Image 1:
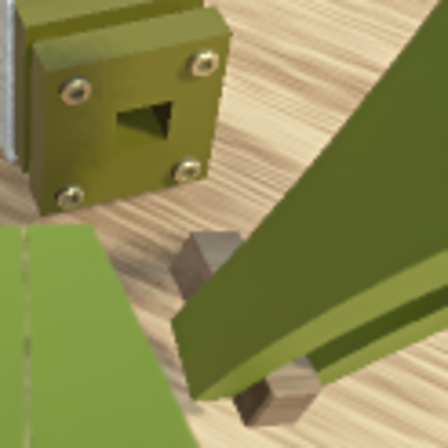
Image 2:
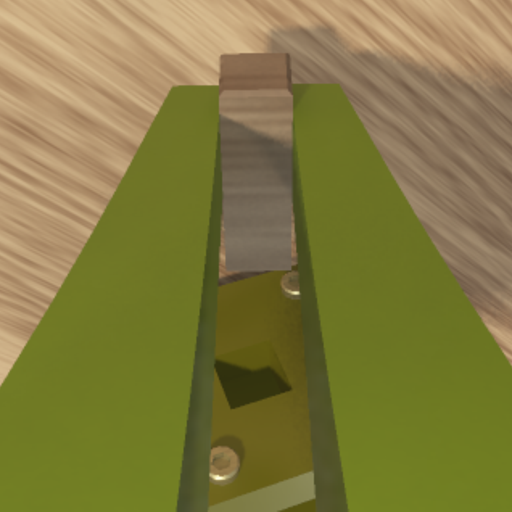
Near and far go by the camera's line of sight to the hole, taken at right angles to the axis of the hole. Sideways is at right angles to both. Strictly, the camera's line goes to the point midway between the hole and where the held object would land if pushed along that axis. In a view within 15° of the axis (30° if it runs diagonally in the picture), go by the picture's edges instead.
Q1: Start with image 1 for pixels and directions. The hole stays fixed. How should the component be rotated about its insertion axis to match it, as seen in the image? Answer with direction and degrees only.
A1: counterclockwise 19 degrees
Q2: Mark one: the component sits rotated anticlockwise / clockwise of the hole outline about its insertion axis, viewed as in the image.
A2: clockwise
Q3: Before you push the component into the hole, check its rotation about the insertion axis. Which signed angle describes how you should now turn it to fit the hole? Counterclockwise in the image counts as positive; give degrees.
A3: +19°
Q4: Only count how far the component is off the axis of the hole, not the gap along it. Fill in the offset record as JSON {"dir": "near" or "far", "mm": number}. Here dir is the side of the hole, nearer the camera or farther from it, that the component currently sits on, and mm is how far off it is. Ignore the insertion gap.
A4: {"dir": "near", "mm": 2.0}
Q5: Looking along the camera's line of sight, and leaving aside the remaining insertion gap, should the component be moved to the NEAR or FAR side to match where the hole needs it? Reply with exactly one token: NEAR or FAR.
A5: FAR
